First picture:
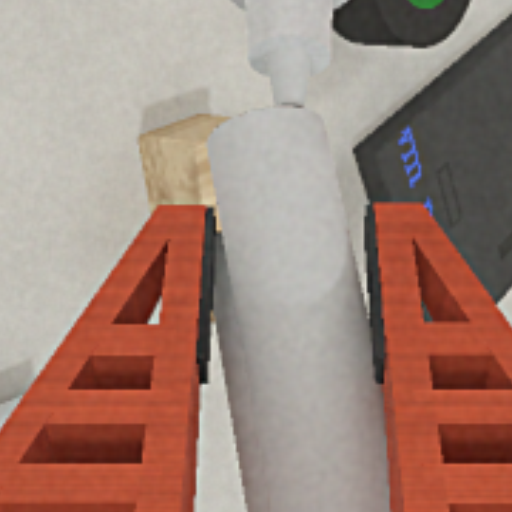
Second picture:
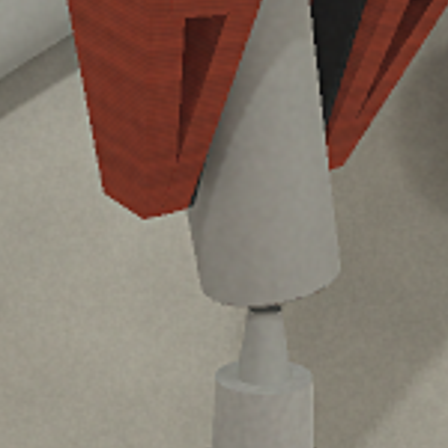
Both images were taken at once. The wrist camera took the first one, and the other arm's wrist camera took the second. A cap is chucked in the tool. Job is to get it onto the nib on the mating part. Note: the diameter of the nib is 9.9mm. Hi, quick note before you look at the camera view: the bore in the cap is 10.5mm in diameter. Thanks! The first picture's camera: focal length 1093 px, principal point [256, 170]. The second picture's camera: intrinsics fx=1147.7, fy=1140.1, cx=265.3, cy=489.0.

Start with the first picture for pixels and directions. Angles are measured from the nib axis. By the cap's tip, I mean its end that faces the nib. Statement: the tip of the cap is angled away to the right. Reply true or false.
false

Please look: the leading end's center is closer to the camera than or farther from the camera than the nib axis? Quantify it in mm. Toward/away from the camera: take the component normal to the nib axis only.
Farther, 1.4 mm

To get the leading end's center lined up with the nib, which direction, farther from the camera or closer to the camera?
Closer

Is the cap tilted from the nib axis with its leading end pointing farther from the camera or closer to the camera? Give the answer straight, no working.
Closer

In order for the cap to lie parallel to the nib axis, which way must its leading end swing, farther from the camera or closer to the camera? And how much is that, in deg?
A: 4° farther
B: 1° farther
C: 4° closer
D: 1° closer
A
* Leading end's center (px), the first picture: [265, 132]
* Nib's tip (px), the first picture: [289, 110]
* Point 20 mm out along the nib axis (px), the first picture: [290, 290]
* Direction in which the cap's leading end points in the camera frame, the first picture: [-0.18, -0.90, 0.39]
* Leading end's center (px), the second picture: [270, 278]
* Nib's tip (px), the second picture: [265, 308]
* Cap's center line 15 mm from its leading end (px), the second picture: [245, 110]
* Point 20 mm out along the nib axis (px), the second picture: [269, 70]
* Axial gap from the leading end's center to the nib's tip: 1.9 mm
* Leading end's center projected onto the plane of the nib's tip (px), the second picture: [270, 298]
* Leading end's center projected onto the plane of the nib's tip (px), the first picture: [265, 117]
